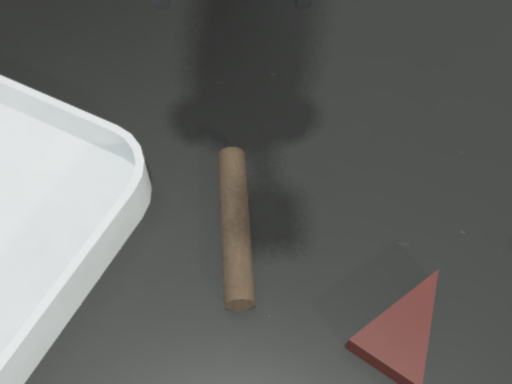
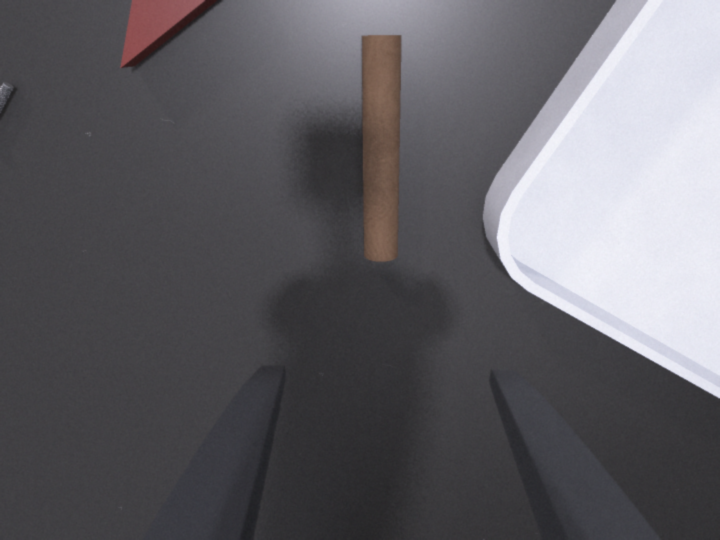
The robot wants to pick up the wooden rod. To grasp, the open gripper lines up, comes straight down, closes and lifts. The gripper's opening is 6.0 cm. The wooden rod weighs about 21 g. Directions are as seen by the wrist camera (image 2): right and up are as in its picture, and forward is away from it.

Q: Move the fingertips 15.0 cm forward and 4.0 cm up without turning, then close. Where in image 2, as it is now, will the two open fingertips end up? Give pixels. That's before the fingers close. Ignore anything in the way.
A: (322, 252) and (425, 254)

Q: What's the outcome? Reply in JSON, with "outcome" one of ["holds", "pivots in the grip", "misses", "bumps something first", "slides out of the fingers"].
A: {"outcome": "holds"}
